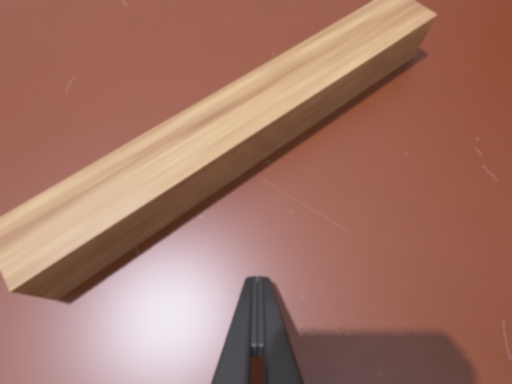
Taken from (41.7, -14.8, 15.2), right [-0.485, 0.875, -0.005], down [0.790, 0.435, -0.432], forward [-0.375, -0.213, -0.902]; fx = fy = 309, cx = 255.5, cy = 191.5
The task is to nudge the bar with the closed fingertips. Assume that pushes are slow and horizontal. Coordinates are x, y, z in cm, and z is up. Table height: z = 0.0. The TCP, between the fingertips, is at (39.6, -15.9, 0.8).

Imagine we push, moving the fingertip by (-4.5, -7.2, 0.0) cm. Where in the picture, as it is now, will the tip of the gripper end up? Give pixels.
(183, 145)

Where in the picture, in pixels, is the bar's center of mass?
(251, 120)

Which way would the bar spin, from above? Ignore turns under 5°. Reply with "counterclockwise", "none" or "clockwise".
clockwise
